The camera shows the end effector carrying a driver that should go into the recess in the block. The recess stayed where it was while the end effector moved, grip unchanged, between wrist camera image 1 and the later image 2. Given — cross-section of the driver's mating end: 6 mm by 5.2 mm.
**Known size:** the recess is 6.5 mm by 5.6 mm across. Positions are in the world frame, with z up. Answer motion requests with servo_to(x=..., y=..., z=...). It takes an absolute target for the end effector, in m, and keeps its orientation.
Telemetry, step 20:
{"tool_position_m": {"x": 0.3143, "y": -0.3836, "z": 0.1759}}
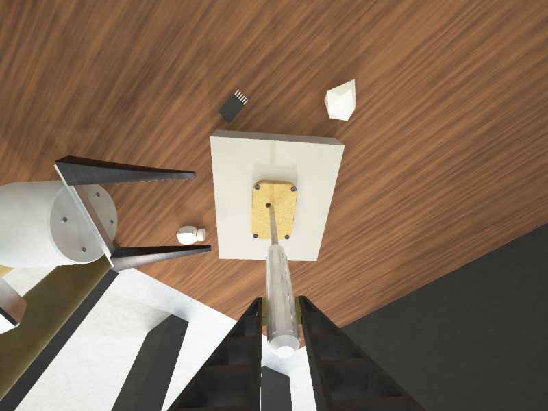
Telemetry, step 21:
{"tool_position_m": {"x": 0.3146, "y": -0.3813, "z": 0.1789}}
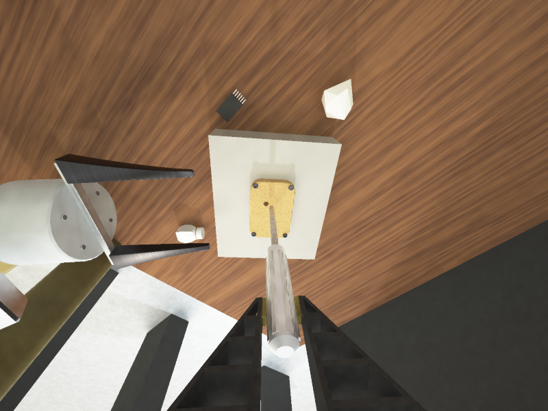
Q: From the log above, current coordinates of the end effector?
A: {"x": 0.3146, "y": -0.3813, "z": 0.1789}
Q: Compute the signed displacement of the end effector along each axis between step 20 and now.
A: {"x": 0.0003, "y": 0.0023, "z": 0.0030}
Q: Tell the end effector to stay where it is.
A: servo_to(x=0.3146, y=-0.3813, z=0.1789)
